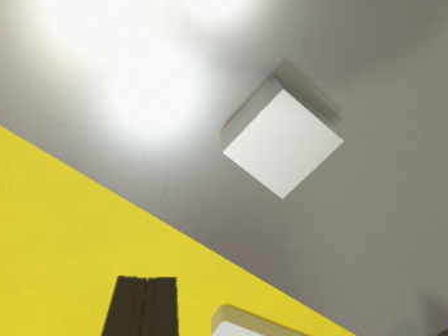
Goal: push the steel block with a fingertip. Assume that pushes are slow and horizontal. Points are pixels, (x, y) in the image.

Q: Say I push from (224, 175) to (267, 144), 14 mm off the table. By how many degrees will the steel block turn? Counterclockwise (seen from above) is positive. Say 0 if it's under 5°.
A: 0
